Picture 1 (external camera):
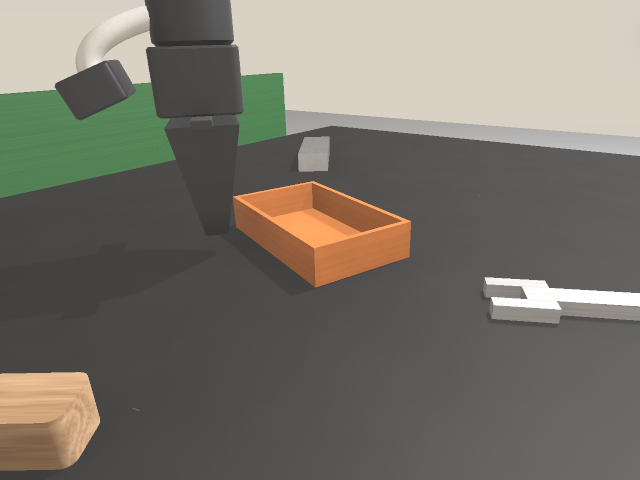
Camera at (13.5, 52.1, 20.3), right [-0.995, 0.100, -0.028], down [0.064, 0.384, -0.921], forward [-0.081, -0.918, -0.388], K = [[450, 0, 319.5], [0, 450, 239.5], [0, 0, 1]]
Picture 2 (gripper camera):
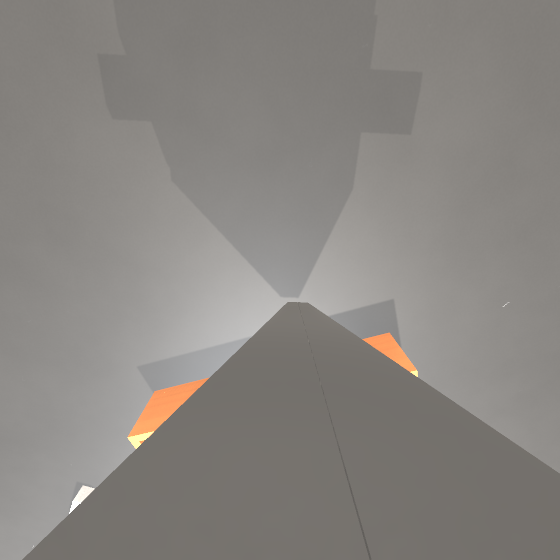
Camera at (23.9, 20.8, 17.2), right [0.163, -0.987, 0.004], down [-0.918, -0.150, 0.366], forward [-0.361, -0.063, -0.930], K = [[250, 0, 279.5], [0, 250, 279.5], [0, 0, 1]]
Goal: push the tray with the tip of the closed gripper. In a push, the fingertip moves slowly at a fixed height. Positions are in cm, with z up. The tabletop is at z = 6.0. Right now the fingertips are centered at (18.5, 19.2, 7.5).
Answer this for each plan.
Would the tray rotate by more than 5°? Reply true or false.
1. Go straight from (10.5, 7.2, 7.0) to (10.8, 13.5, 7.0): false
